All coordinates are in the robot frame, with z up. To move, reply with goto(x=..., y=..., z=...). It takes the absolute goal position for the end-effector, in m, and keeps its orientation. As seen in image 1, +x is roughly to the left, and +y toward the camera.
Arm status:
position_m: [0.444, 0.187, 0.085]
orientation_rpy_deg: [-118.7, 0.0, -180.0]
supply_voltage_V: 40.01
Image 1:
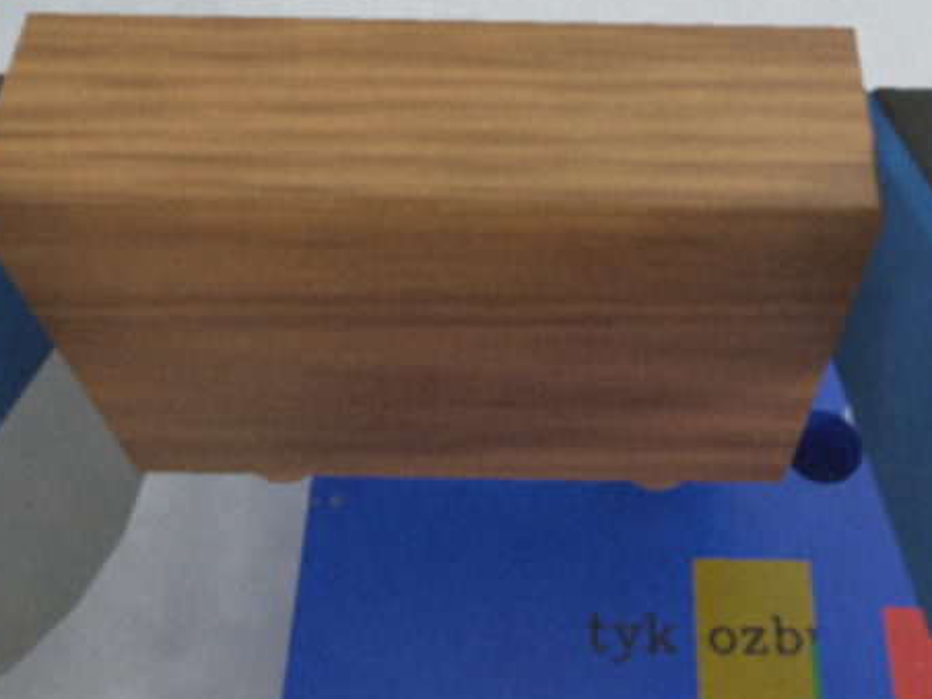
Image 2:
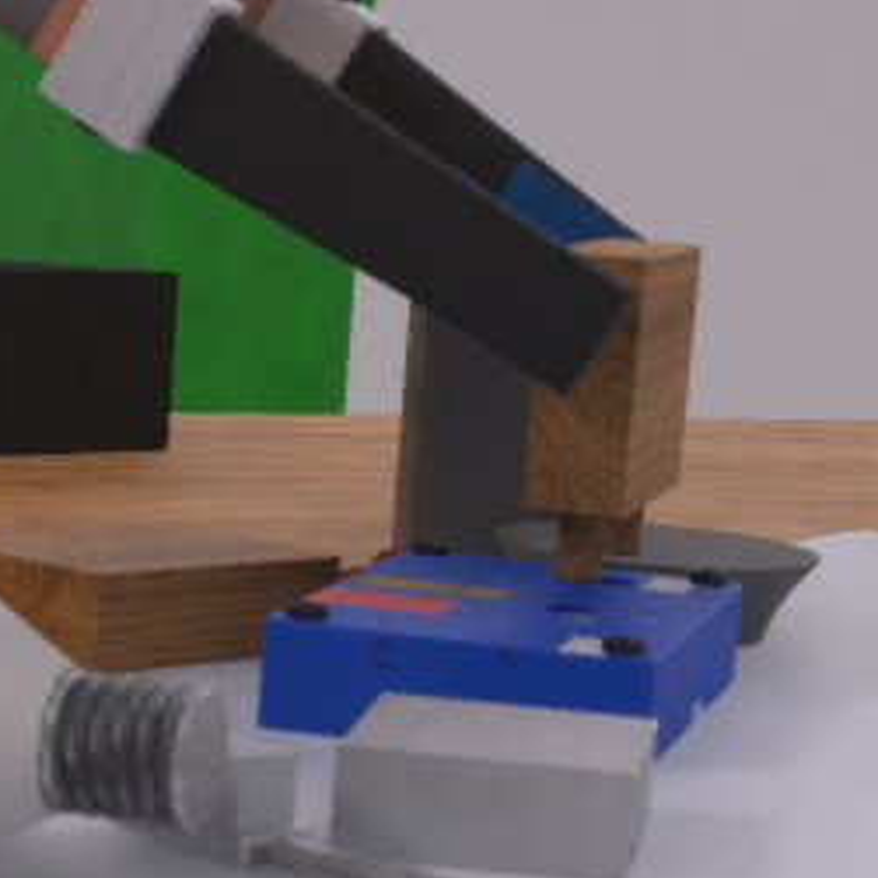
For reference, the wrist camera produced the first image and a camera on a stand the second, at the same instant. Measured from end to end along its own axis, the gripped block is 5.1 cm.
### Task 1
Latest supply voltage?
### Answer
40.01 V
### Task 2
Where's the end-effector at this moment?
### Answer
[0.444, 0.187, 0.085]
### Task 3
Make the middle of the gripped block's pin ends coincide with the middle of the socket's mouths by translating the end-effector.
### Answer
goto(x=0.427, y=0.185, z=0.083)
